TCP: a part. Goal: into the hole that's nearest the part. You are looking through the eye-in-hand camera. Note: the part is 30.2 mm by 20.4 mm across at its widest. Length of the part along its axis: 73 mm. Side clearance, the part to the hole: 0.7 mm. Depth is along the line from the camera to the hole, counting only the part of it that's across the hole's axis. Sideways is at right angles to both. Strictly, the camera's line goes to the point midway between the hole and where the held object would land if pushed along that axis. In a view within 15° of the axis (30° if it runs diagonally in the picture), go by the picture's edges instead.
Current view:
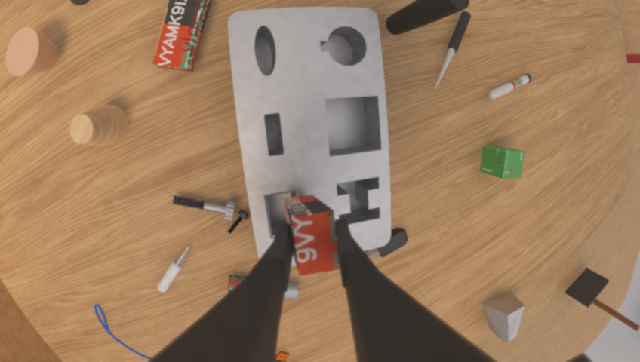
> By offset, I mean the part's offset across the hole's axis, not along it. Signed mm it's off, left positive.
-10.0 mm

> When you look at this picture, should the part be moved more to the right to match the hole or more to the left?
left

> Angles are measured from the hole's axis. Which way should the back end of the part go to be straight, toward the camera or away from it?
Away from the camera, by 11°.

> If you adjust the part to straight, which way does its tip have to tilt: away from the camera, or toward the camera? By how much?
Toward the camera, 11 degrees
